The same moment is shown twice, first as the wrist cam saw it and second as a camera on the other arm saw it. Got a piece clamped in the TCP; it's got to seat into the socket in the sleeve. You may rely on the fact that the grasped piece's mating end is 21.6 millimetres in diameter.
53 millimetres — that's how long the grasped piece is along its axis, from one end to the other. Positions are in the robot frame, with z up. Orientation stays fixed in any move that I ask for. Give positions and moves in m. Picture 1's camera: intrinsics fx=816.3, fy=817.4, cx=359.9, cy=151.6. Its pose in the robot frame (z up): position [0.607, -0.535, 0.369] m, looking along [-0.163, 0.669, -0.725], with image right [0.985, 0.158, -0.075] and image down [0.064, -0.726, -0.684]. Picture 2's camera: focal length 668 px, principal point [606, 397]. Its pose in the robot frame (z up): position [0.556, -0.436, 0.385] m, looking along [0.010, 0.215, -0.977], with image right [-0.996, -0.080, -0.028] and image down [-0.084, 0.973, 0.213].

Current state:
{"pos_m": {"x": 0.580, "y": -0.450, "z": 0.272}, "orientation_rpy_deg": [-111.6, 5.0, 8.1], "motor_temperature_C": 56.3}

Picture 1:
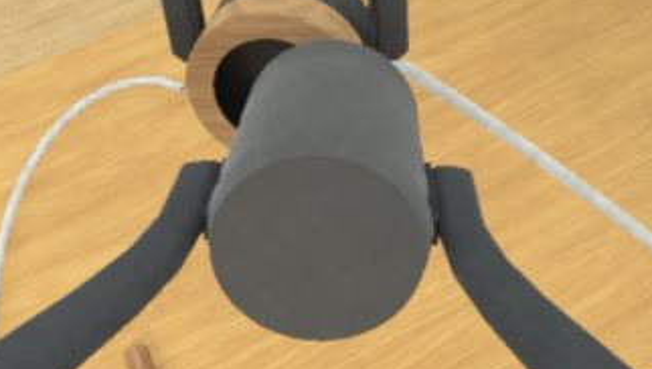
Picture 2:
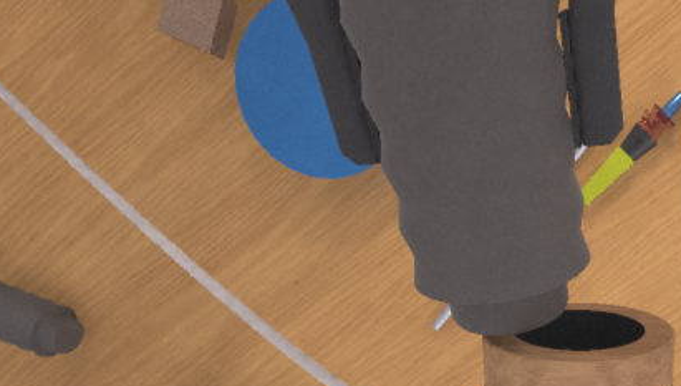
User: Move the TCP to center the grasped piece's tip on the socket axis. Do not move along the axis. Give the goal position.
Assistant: {"x": 0.568, "y": -0.451, "z": 0.272}
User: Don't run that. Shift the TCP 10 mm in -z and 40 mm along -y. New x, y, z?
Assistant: {"x": 0.580, "y": -0.490, "z": 0.262}
